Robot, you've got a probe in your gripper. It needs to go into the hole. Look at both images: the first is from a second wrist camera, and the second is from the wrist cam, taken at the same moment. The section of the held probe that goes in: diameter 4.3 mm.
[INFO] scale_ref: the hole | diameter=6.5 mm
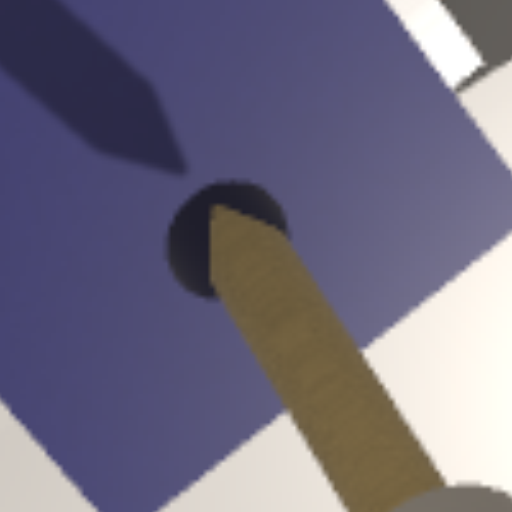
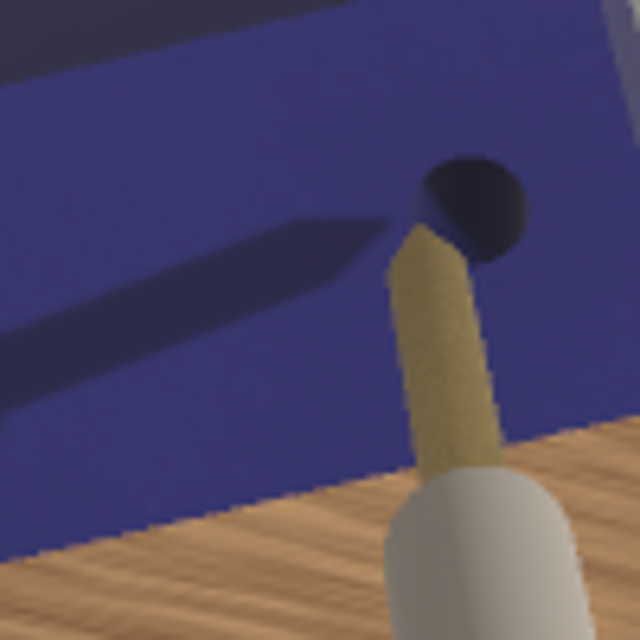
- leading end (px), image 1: (217, 210)
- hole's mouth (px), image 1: (227, 241)
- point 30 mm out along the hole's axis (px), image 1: (372, 472)
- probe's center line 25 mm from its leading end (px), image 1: (359, 438)
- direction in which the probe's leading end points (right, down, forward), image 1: [-0.16, -0.60, 0.78]
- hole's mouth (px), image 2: (470, 211)
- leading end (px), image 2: (418, 229)
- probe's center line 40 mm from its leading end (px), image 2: (482, 578)
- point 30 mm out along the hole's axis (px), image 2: (464, 461)
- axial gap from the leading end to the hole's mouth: 2 mm
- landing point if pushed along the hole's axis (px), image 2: (419, 211)
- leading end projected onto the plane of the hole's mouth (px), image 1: (207, 194)

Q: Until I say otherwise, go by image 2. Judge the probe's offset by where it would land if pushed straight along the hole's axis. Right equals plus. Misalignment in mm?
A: -3 mm

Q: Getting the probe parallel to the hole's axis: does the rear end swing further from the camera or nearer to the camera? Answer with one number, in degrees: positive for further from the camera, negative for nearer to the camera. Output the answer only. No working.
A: 1

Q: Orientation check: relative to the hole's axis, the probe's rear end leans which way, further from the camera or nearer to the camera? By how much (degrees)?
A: nearer, 1 deg

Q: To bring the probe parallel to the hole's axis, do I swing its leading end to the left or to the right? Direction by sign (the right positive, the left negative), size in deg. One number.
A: 5

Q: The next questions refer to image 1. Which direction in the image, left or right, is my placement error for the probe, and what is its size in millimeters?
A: Left, 1 mm

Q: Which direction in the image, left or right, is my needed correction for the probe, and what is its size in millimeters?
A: Right, 1 mm
